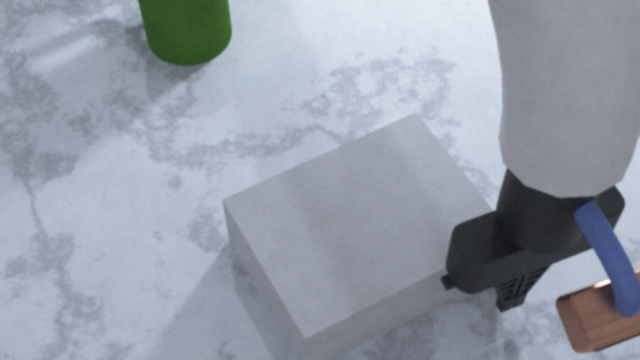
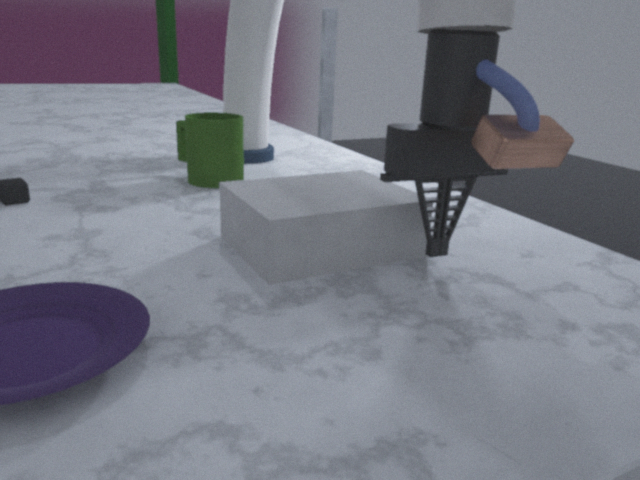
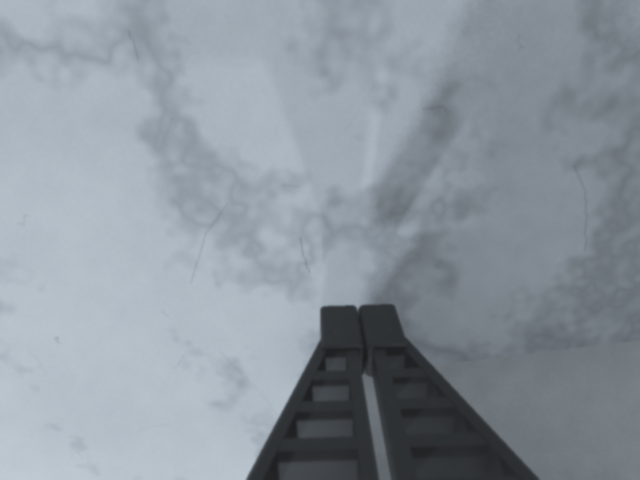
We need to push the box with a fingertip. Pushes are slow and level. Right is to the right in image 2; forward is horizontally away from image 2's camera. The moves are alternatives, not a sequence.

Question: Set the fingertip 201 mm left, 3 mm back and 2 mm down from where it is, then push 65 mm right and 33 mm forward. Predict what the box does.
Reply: It slides along with almost no turn.

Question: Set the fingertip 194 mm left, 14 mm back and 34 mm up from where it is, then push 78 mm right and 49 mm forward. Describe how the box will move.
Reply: It slides along with almost no turn.

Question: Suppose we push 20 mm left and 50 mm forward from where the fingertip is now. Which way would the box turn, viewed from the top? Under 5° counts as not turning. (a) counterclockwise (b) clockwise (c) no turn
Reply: a

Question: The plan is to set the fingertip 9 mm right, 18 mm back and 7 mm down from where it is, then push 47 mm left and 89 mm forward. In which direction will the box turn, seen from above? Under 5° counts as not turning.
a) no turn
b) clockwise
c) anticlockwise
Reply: c

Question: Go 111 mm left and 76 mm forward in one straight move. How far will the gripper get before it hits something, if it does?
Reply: About 27 mm

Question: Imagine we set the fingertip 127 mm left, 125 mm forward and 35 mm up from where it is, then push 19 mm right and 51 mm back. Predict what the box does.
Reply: It slides along with almost no turn.

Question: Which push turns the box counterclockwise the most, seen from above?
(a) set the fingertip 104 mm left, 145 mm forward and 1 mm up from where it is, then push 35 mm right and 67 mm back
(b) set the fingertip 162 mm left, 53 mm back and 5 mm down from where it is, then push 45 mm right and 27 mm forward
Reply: (b)

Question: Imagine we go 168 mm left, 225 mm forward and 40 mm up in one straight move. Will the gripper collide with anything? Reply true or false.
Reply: true

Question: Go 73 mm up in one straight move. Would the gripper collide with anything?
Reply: No.
